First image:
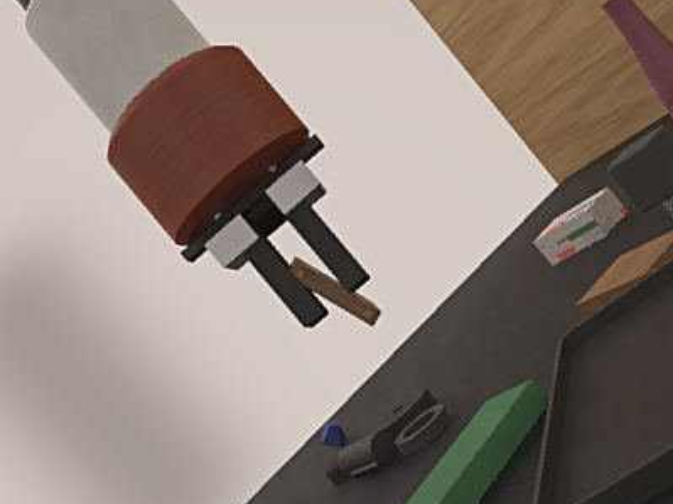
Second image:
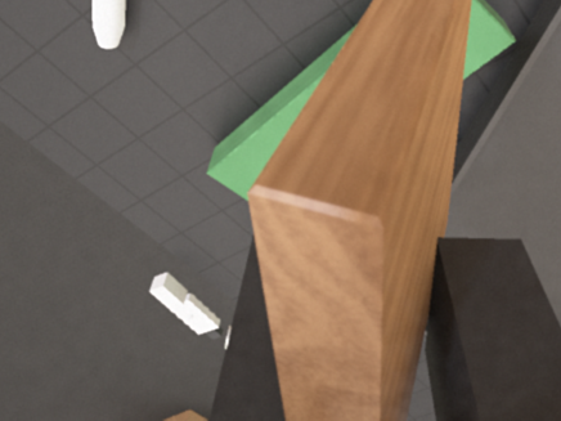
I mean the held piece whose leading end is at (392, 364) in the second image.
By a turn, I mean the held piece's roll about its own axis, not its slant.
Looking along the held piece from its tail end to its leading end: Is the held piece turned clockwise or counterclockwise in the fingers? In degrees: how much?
clockwise, 19°

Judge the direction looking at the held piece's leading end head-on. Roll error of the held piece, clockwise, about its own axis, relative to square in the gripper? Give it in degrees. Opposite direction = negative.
-19
